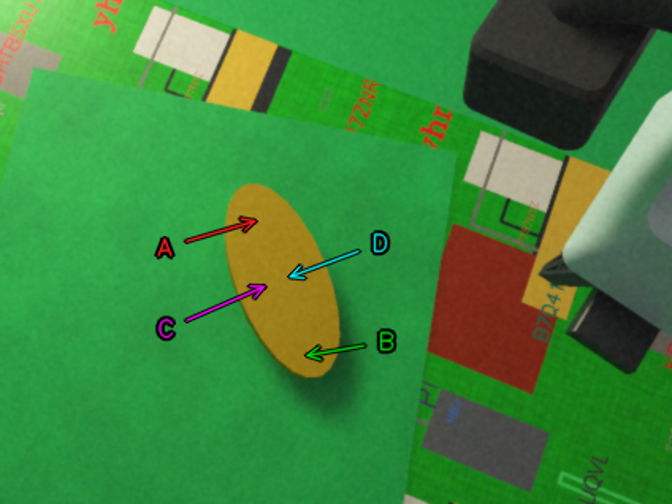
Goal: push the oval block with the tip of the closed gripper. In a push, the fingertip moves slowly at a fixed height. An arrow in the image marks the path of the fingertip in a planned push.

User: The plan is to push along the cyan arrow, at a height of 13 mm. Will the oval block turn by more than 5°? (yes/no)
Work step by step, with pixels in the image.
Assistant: The push goes from (358, 251) to (290, 276).
In the image, it goes mostly left.
The center of mass is at (280, 280).
The push's line passes through the center of mass.
Pushing left, through the center of mass, slides it with almost no turn.
Answer: no
